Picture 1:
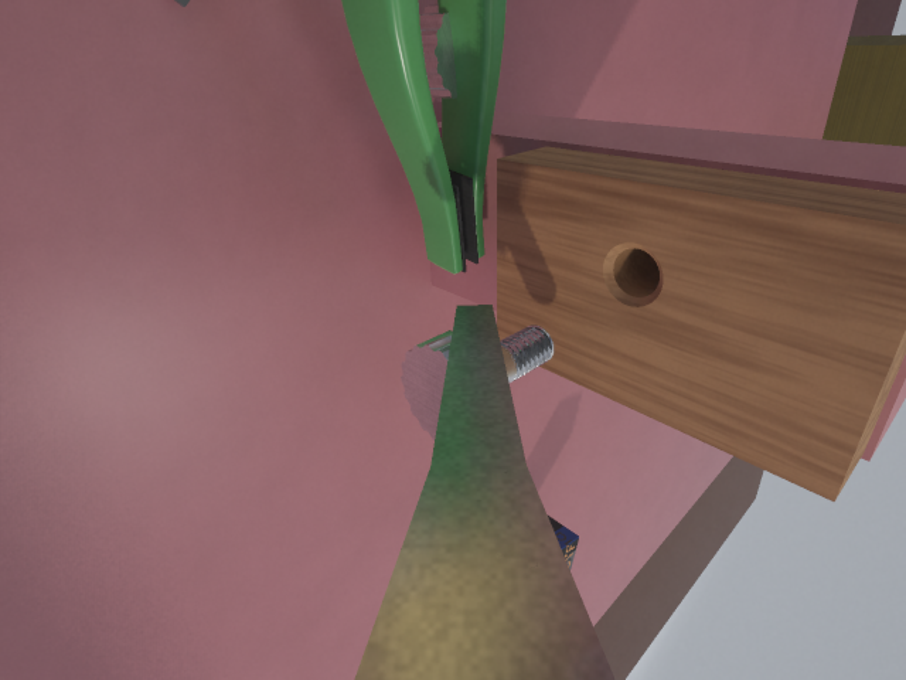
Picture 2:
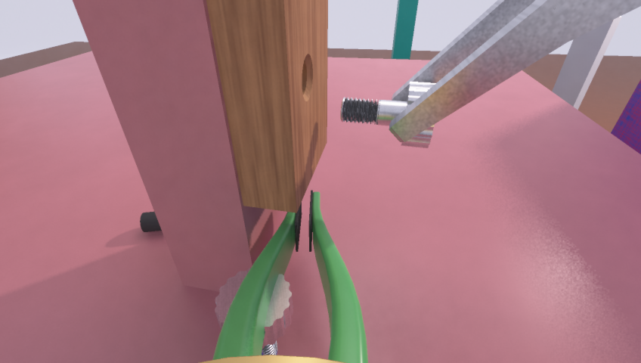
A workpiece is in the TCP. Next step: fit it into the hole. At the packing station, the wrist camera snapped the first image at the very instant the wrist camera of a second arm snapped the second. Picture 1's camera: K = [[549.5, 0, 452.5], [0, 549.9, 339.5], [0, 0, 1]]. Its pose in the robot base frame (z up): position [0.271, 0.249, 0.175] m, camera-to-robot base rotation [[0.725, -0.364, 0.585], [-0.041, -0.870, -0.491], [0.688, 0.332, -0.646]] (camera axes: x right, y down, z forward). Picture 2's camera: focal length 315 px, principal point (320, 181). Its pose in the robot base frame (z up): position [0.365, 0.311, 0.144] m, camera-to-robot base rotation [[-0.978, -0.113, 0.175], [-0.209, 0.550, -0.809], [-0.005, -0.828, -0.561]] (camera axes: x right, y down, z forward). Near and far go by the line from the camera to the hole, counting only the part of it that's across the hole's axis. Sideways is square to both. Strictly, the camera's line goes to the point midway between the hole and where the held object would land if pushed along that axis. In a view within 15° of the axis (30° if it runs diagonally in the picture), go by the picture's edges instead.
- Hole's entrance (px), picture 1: (631, 275)
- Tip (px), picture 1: (539, 343)
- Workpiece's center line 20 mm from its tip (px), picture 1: (493, 367)
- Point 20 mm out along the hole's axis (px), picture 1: (587, 300)
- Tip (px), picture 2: (342, 109)
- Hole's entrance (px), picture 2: (307, 78)
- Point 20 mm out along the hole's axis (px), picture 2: (359, 81)
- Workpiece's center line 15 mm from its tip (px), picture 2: (374, 112)
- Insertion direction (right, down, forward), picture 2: [-0.98, -0.11, 0.18]
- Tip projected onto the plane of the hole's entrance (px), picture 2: (320, 107)
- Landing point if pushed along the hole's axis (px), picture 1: (561, 330)
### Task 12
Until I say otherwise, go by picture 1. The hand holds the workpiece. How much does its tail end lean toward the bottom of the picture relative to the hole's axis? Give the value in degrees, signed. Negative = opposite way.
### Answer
-1
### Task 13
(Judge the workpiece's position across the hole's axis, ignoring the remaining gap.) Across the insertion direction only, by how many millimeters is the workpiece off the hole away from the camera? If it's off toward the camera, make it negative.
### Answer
+32 mm
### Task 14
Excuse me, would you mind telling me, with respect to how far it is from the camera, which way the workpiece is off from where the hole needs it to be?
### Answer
Too far from the camera
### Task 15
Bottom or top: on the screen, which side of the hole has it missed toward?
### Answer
bottom
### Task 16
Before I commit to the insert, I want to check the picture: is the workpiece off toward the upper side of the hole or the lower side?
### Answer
It's off toward the lower side in the picture.
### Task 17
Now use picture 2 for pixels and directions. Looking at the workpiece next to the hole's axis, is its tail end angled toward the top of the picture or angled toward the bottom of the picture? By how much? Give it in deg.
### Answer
0°
